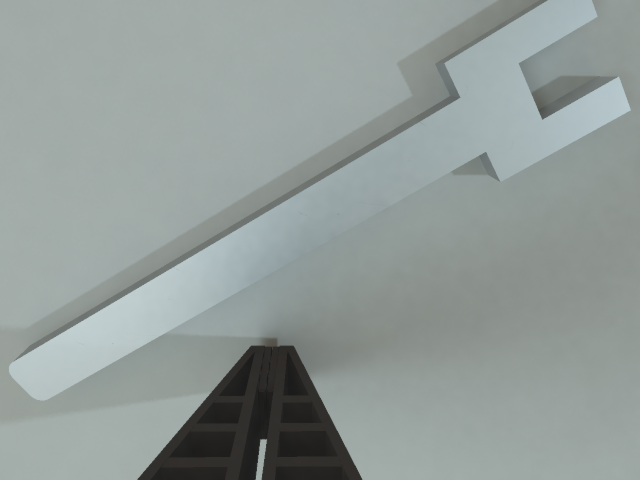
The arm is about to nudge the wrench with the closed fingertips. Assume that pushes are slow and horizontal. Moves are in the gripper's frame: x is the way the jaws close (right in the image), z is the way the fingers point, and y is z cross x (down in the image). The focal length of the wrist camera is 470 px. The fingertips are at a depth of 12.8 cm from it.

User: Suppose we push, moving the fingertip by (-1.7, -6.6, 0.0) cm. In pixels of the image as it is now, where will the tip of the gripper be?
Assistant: (190, 118)

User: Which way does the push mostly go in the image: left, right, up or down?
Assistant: up

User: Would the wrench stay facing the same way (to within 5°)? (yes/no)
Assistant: no
